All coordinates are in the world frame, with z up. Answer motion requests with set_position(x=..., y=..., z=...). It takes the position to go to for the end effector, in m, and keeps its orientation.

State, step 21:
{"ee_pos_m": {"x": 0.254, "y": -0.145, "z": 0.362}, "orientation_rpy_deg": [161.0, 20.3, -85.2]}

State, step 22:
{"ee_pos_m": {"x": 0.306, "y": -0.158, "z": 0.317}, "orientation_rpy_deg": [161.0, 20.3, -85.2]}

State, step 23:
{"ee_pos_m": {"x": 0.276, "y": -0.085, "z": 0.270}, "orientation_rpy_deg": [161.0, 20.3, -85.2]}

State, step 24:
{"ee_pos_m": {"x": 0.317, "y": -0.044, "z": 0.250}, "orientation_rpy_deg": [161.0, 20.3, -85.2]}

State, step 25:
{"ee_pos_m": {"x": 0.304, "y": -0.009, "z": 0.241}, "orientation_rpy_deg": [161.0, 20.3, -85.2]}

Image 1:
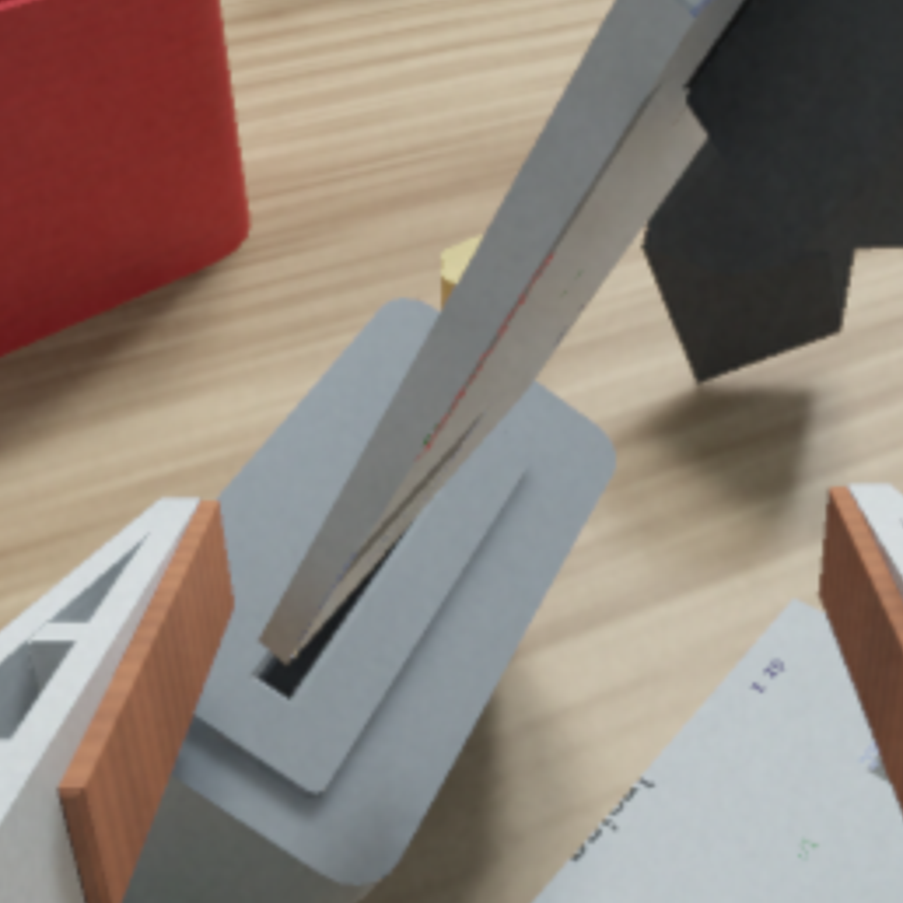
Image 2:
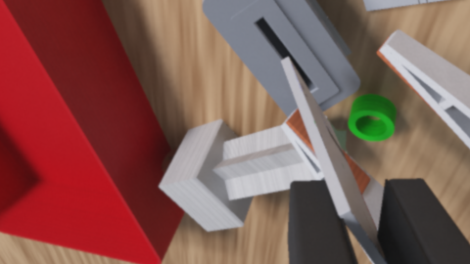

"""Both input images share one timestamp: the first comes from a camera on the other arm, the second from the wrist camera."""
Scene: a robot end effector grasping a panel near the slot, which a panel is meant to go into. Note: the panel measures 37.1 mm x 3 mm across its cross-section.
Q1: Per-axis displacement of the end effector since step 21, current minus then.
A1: {"x": 0.050, "y": 0.136, "z": -0.121}
